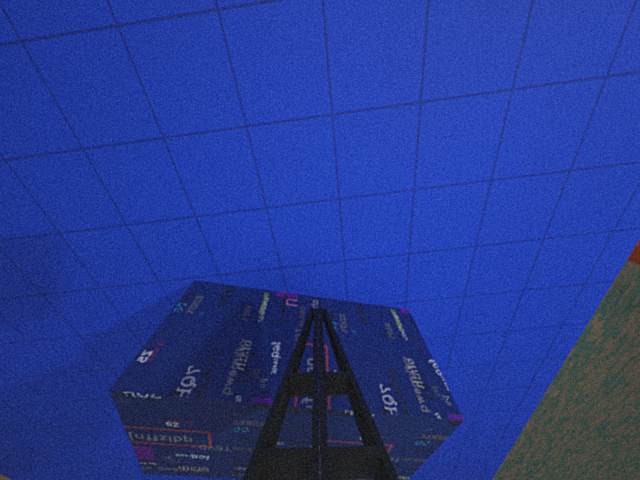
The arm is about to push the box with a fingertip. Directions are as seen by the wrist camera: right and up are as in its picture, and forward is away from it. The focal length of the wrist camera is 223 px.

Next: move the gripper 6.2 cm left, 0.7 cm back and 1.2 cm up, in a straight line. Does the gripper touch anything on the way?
No

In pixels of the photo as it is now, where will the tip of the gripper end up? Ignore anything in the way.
(150, 287)

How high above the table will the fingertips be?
4.5 cm
